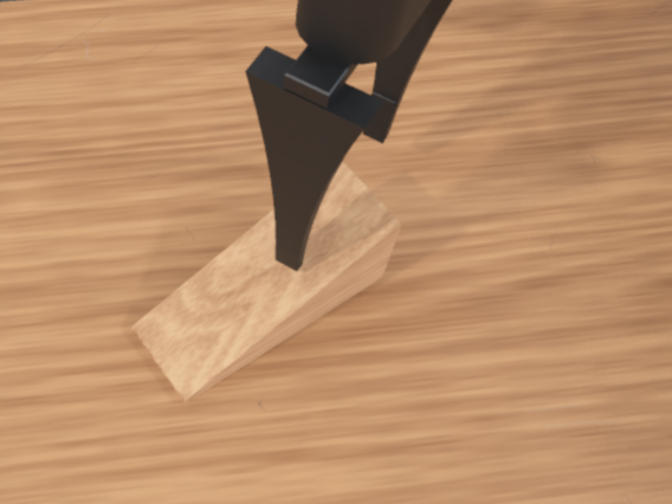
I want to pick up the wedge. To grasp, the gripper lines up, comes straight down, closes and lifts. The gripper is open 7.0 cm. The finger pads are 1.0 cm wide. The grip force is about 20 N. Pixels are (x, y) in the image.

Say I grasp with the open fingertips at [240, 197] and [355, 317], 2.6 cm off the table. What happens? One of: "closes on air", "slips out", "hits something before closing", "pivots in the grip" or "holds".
holds
